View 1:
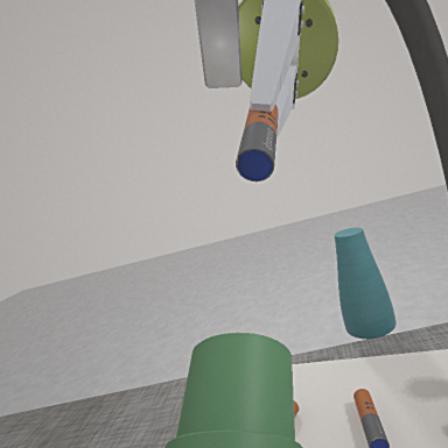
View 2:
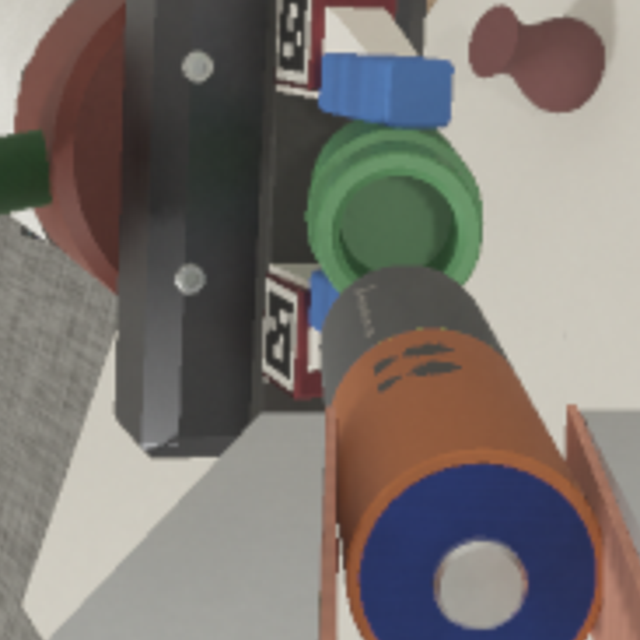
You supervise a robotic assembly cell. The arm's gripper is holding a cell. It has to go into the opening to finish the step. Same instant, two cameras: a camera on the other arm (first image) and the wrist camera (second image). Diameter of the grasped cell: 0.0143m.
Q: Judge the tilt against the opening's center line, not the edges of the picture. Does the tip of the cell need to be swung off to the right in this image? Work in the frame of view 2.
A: Yes.
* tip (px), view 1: (254, 166)
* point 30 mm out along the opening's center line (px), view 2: (408, 275)
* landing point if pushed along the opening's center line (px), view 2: (384, 232)
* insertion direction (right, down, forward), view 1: [0.00, 0.67, -0.74]
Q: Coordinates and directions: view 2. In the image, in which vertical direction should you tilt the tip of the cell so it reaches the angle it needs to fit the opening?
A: Down
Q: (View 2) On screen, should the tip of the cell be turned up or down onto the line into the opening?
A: down
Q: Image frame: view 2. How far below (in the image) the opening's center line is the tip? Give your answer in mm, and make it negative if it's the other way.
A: 0
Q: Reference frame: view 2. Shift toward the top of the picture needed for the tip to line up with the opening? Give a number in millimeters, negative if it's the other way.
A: 0
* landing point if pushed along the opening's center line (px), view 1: (240, 351)
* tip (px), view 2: (404, 347)
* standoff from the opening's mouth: 69 mm
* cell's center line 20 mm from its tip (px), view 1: (259, 140)
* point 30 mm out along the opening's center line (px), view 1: (250, 249)
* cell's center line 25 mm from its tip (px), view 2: (433, 438)
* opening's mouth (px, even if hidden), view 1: (242, 355)
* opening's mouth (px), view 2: (399, 235)
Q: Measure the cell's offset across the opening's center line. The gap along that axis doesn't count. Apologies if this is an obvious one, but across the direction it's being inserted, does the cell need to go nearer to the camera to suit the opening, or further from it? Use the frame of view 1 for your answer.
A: further
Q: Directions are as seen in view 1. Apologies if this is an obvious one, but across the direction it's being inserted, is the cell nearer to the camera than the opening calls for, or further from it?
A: nearer
